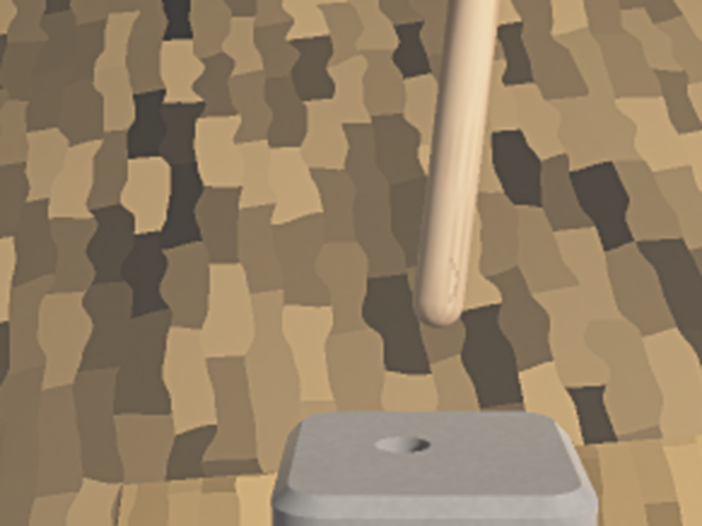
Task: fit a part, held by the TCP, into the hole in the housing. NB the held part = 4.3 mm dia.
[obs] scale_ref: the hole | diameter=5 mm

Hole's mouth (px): (402, 444)
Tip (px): (434, 327)
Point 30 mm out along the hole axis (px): (403, 106)
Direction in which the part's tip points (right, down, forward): [-0.12, 0.99, 0.08]
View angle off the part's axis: 86°
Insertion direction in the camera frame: [0.00, 0.98, 0.20]
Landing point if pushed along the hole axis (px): (434, 463)
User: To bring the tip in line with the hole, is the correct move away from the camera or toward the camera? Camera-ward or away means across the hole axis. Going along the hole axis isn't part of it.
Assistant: Away
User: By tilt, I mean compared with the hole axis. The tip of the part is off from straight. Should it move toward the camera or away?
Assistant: away
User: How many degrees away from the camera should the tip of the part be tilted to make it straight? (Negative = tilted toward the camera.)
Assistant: 7°
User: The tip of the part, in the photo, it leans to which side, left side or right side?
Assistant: left
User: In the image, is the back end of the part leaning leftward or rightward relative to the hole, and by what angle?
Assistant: Rightward, 7°
